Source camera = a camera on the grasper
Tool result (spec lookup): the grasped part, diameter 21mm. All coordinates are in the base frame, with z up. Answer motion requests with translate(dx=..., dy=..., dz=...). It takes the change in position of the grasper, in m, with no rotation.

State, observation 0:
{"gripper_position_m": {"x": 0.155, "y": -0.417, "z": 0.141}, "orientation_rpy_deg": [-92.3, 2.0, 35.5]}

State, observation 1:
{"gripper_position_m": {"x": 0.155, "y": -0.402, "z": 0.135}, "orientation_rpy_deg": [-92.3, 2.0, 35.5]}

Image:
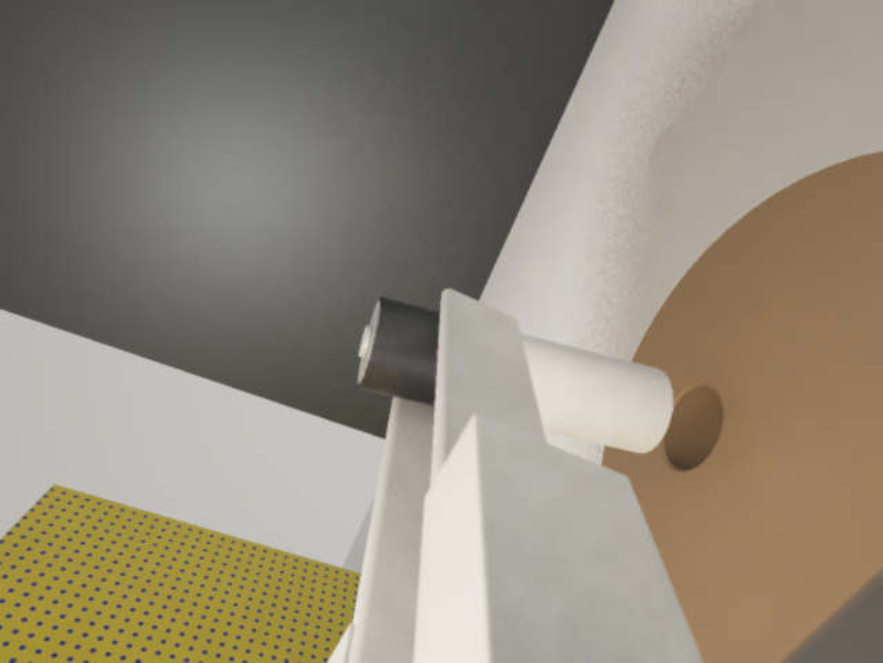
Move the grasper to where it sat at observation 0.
translate(dx=0.000, dy=-0.015, dz=0.006)

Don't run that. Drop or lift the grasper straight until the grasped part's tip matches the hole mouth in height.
translate(dx=0.000, dy=0.000, dz=-0.012)

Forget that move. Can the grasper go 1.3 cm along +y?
translate(dx=0.000, dy=0.013, dz=0.000)

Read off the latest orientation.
[-92.3, 2.0, 35.5]
